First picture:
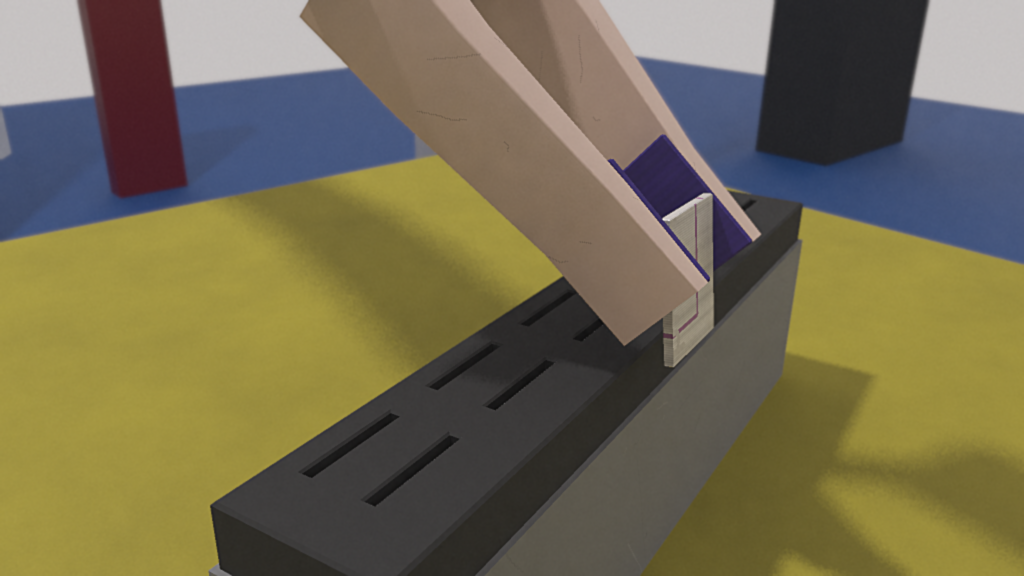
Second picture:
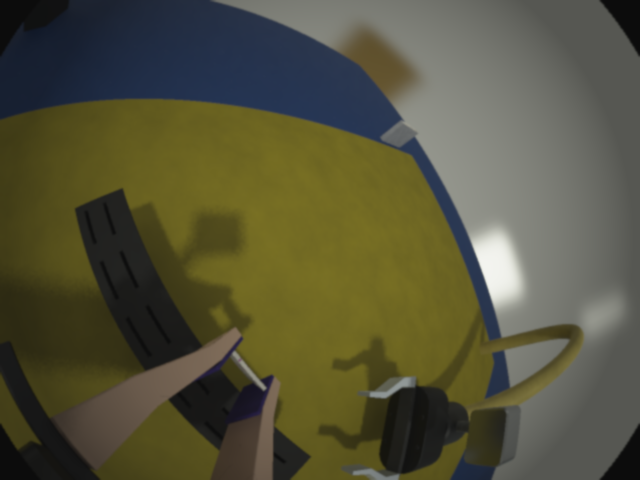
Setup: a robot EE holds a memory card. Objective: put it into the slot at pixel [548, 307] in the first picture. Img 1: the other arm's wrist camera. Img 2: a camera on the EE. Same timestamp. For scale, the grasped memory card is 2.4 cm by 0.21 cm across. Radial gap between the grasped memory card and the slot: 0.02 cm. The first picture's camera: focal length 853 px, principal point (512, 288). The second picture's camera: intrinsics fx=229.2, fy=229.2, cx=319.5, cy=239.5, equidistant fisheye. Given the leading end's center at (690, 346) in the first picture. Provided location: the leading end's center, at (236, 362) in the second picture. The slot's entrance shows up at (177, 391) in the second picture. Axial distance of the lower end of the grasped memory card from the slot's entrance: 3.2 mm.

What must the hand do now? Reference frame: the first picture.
Swing the memory card's tail end 6° to the right and 4° nearer to the camera, pivoting on its leading end. Move the memory card 33.7 mm to the left and 23.2 mm further from the camera. Then guide it straight in.

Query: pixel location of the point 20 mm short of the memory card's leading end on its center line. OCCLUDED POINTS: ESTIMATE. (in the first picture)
(688, 260)

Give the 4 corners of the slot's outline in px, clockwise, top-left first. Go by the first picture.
(519, 323), (567, 290), (575, 292), (527, 325)

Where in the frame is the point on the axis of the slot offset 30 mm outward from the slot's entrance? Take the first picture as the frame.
(552, 192)

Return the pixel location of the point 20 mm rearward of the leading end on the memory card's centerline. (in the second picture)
(243, 367)

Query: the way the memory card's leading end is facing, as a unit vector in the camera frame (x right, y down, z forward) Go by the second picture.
[-0.51, 0.36, 0.78]

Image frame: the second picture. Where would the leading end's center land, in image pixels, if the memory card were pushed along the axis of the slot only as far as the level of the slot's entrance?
(235, 362)

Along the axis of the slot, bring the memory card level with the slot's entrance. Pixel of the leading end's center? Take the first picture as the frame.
(688, 359)

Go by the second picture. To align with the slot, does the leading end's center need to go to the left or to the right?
left

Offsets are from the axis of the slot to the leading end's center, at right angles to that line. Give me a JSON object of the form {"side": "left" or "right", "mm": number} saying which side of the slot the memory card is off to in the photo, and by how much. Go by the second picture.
{"side": "right", "mm": 34.2}
